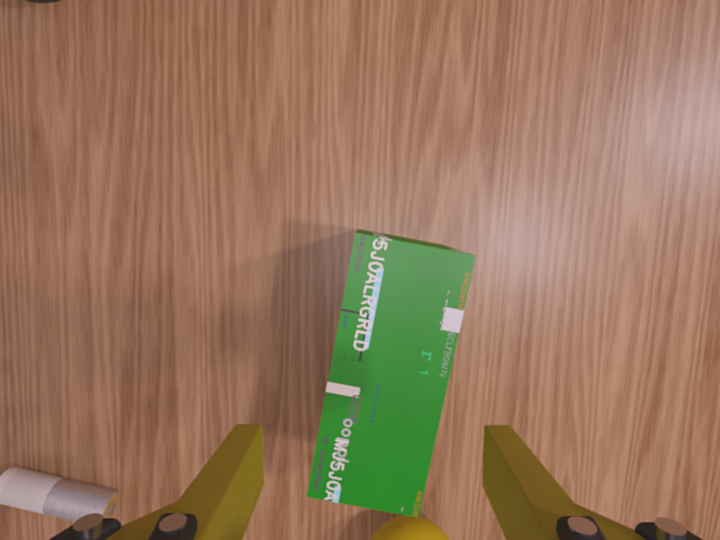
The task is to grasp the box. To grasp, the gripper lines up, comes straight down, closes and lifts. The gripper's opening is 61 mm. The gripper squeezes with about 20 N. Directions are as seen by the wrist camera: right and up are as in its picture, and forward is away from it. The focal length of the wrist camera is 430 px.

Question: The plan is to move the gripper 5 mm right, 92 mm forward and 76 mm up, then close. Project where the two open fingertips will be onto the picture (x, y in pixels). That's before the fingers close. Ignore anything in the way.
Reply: (316, 221) and (440, 220)

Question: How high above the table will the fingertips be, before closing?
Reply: 54 mm

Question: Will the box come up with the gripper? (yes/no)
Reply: no

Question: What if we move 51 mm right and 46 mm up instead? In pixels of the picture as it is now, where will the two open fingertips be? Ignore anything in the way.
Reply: (446, 289) and (668, 289)

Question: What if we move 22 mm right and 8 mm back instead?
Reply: (342, 467) and (578, 469)

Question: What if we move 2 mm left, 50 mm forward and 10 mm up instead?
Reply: (285, 375) and (440, 376)

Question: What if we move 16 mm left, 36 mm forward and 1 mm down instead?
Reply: (240, 415) and (409, 416)

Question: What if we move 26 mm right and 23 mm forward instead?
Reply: (356, 425) and (541, 426)

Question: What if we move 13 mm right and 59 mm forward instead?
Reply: (326, 393) and (473, 394)

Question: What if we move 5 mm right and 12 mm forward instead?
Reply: (289, 436) and (489, 437)
